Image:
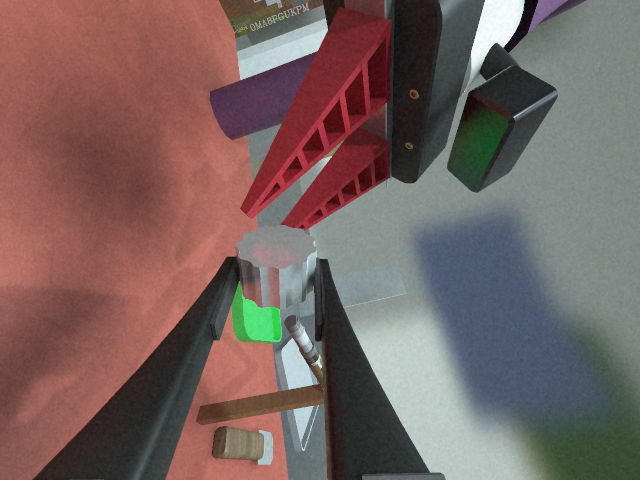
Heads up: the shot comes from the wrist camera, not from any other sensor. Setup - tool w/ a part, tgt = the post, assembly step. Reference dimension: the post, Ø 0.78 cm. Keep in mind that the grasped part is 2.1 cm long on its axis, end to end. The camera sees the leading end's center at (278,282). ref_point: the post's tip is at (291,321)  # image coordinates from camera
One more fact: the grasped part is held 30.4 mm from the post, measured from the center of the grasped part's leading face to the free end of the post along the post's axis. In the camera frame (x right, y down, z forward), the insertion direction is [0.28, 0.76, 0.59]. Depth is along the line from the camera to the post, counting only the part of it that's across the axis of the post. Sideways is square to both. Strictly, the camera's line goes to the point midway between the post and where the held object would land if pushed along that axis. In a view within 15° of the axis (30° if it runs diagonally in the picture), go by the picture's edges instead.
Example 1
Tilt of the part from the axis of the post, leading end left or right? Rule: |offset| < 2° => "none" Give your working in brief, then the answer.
Leading end at (278,282)
20 mm back along its center line: (277,247)
If it were straight, that would be at (260,251)
The difference has a component of 16.0 px right
At about 2.35 px/mm, that's 16.0 / 2.35 = 6.8 mm
Its tail end leans asin(6.8 / 20) = 20° that way, so its leading end points left
Final answer: Left
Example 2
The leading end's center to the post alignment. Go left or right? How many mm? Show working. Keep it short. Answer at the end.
Leading end at (278,282), post at (291,321)
Gap along the axis ≈ 30.4 mm
Pushed straight on, it lands at (299,320)
Its miss has a component of 7.7 px right
Scale that way ≈ 1.9 px/mm
Offset = 7.7 / 1.9 = 4.1 mm
Final answer: Left, 4.1 mm
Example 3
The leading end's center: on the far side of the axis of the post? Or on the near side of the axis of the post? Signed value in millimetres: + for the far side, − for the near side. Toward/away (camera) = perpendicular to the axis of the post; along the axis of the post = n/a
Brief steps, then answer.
Leading end at (278,282), post at (291,321)
Gap along the axis ≈ 30.4 mm
Pushed straight on, it lands at (299,320)
Its miss has a component of 3.5 px to the near side
Scale that way ≈ 1.42 px/mm
Offset = 3.5 / 1.42 = 2.5 mm
Final answer: -2.5
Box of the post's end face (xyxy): [284, 315, 297, 327]
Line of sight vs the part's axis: 49°
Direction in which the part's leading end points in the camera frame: [-0.05, 0.85, 0.53]
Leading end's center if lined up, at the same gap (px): (269,283)
